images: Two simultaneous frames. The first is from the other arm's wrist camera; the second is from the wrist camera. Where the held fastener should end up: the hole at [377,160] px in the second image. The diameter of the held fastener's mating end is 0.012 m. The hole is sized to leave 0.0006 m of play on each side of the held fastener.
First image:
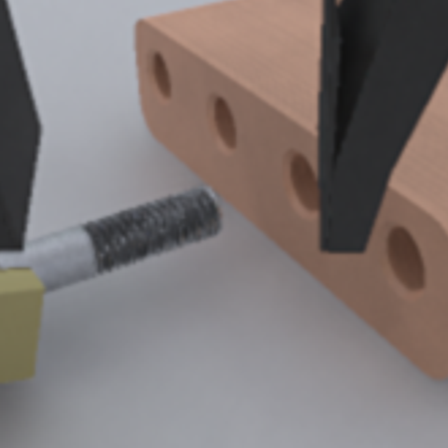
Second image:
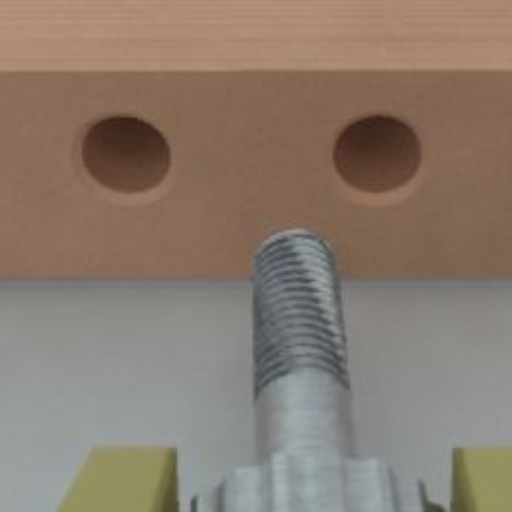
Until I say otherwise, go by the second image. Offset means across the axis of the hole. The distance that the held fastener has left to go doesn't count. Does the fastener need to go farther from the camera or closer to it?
Closer to the camera, by 6.7 mm.
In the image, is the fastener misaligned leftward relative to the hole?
Yes
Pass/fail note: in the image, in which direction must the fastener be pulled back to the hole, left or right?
Right
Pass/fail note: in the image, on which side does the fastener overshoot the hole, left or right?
Left
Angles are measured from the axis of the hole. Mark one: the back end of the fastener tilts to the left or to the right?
right
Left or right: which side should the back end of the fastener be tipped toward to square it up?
Left
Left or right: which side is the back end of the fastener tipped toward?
Right
